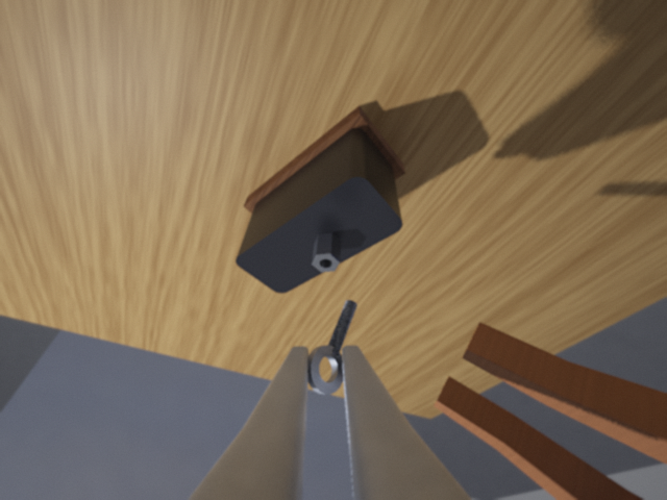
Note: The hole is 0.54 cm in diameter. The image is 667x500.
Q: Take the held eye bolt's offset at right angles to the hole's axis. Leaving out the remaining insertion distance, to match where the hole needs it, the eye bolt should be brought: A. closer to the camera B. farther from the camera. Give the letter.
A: A
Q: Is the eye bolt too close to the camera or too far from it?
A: Too far
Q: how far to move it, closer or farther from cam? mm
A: closer, 2 mm
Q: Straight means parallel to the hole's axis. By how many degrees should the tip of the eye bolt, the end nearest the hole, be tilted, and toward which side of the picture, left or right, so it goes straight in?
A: 18° to the left
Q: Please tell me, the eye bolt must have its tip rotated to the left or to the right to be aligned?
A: To the left.
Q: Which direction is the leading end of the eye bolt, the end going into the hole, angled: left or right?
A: right
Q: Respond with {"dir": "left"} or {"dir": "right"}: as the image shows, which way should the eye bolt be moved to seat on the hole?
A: {"dir": "left"}
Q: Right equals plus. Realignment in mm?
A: -11 mm
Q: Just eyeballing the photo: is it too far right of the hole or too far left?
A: It's too far right.
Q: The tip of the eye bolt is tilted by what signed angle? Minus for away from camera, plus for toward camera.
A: +5°
